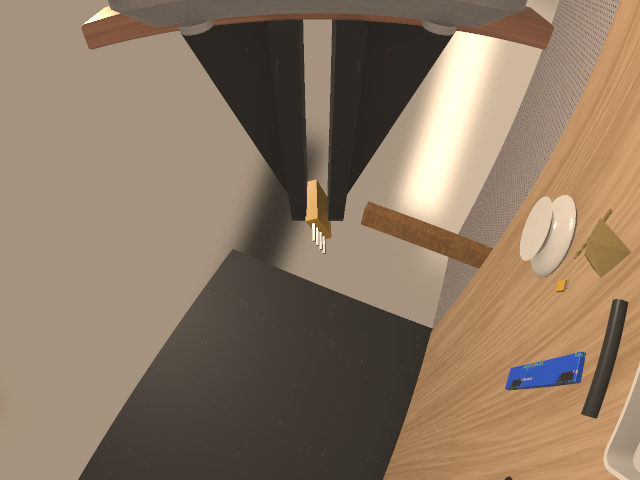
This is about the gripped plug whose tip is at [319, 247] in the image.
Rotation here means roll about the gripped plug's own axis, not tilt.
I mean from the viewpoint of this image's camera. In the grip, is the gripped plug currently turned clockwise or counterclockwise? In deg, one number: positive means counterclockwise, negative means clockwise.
21.8
